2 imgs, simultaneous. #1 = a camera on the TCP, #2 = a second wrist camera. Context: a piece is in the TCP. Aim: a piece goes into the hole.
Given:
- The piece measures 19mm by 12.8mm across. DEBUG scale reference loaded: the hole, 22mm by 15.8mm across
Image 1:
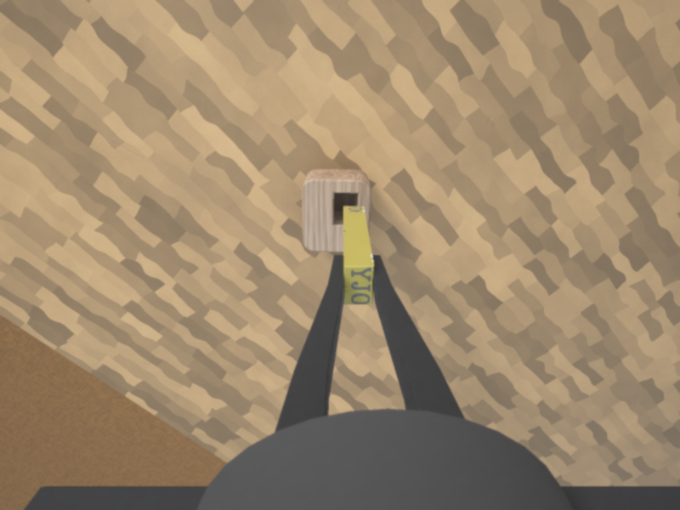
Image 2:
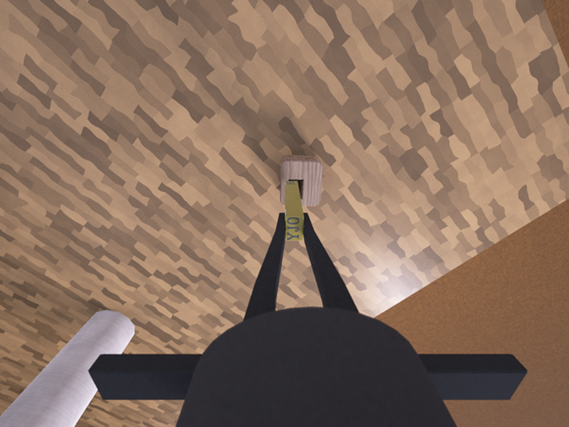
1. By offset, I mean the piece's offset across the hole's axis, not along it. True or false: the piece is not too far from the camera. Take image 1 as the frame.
False

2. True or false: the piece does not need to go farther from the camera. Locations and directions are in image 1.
True

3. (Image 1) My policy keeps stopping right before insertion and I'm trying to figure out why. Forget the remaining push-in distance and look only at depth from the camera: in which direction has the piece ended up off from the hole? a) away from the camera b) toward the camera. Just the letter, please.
a

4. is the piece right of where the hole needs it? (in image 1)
yes
